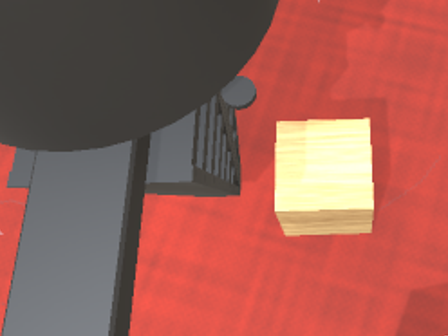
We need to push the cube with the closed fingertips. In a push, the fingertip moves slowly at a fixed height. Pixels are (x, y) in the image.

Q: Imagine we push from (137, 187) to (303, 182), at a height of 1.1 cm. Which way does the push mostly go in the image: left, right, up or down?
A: right

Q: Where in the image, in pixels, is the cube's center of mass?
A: (325, 179)

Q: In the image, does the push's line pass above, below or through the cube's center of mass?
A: Through it

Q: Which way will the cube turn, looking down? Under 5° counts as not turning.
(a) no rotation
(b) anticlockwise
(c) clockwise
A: a
